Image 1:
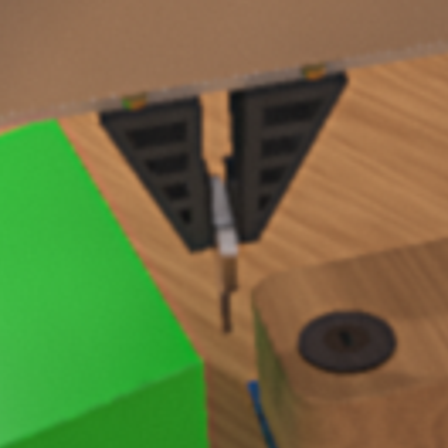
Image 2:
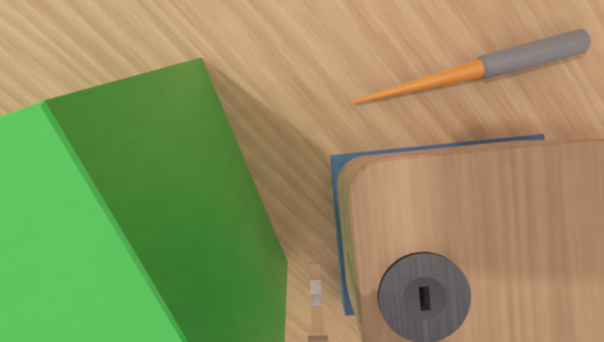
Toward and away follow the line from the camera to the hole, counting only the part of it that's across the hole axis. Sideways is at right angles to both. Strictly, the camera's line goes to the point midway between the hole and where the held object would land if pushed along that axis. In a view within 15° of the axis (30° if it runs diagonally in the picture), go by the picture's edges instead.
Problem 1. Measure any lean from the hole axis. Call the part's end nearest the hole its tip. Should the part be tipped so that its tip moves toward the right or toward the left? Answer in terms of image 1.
Its tip should move toward the right.
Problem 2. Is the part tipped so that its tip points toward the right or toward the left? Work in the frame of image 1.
Its tip points toward the left.
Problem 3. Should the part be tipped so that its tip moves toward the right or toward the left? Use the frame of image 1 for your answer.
Its tip should move toward the right.
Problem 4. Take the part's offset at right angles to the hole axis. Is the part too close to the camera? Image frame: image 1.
No.
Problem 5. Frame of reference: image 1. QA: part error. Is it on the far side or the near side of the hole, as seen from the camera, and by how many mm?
Far side, 5.7 mm
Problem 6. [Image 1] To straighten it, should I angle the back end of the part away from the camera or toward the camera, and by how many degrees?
Away from the camera, 21 degrees
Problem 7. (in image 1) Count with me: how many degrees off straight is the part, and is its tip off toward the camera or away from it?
21 degrees, away from the camera.
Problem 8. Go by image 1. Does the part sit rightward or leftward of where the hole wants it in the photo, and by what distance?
Leftward, 33.8 mm
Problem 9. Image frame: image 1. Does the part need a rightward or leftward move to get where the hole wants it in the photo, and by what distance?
Rightward, 33.8 mm
